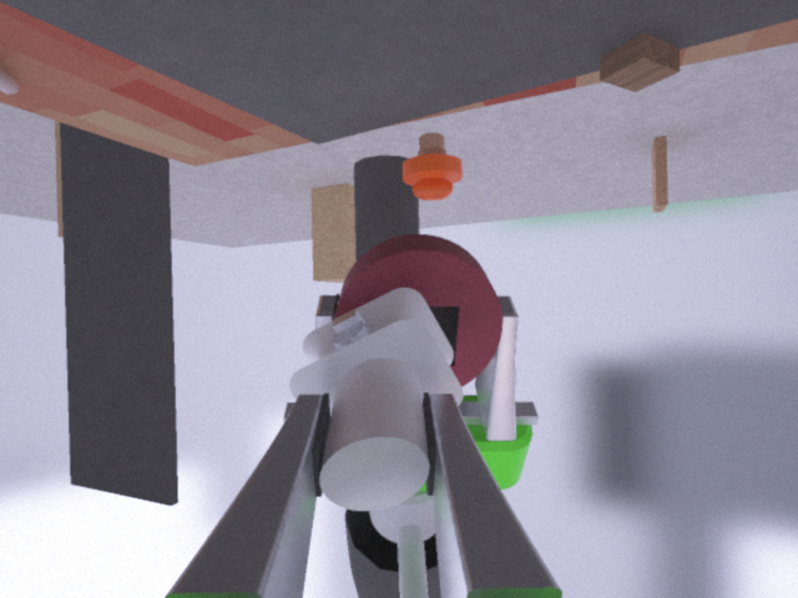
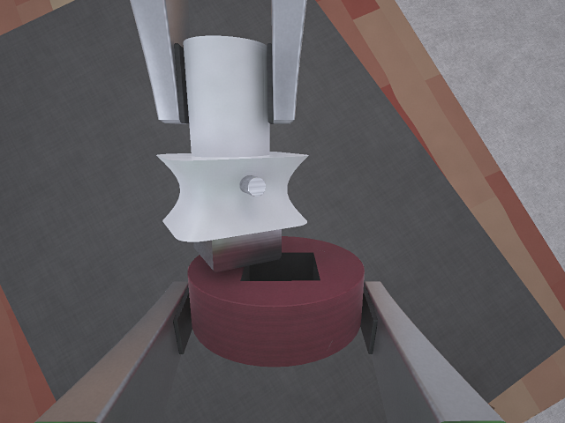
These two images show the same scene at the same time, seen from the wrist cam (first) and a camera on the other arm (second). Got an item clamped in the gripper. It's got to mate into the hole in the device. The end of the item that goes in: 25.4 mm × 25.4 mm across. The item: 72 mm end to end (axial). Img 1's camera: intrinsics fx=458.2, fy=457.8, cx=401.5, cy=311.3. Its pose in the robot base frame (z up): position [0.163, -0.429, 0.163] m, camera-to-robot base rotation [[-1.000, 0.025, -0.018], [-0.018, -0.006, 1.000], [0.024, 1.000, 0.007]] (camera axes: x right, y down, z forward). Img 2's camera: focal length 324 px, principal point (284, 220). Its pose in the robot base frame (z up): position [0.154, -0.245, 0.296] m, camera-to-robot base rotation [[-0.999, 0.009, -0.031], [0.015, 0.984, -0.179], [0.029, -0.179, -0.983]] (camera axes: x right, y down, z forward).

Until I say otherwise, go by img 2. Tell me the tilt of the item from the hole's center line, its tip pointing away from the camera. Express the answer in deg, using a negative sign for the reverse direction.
0
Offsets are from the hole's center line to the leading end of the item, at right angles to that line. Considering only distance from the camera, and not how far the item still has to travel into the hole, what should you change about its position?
Move it closer to the camera
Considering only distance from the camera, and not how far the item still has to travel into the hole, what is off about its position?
It is too far from the camera
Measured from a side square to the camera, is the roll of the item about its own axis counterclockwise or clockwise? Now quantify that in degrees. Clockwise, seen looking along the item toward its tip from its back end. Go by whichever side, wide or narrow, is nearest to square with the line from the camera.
20 degrees counterclockwise
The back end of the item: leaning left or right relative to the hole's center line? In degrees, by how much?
0 degrees
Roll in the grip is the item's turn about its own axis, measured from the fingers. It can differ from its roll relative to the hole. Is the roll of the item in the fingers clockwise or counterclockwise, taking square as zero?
Counterclockwise
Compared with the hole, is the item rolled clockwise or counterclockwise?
Counterclockwise
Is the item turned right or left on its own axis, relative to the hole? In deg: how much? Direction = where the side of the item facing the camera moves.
29 degrees right
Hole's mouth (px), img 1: (423, 337)
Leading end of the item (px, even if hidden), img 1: (379, 333)
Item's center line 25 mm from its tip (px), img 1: (378, 369)
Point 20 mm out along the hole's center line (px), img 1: (426, 364)
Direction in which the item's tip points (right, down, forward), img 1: [-0.03, -0.43, 0.90]
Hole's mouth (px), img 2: (280, 265)
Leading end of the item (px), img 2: (236, 254)
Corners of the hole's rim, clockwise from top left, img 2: (248, 252), (313, 252), (320, 280), (240, 280)
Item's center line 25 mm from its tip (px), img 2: (233, 189)
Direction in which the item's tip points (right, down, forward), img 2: [0.00, 0.97, 0.26]
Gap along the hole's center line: 2.9 mm
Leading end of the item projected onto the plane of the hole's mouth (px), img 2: (236, 261)
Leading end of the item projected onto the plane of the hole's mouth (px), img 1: (379, 330)
